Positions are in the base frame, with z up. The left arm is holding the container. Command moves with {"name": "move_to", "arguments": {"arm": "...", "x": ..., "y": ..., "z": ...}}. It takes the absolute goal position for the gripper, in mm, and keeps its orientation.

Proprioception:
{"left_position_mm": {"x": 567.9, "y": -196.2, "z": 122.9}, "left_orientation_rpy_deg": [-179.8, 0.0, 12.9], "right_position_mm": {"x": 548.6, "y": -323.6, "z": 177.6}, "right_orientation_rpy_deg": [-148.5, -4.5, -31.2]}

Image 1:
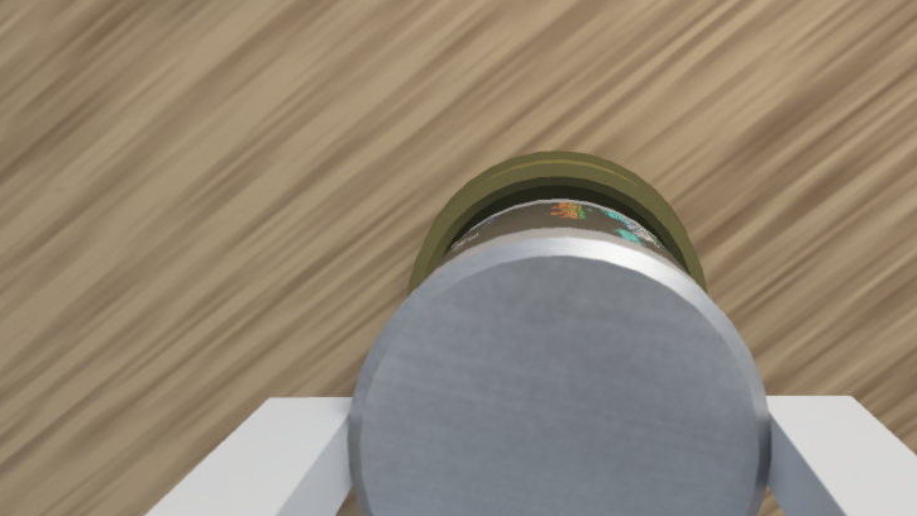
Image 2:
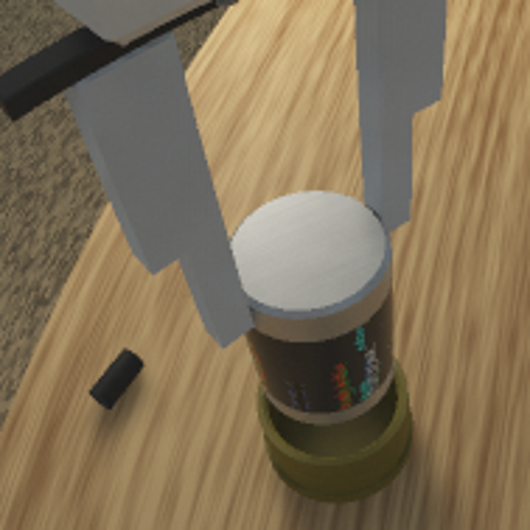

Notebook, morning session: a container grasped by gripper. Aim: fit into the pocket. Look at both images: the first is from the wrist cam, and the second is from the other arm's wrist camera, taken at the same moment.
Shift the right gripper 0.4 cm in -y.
{"name": "move_to", "arguments": {"arm": "right", "x": 548.6, "y": -327.6, "z": 177.6}}
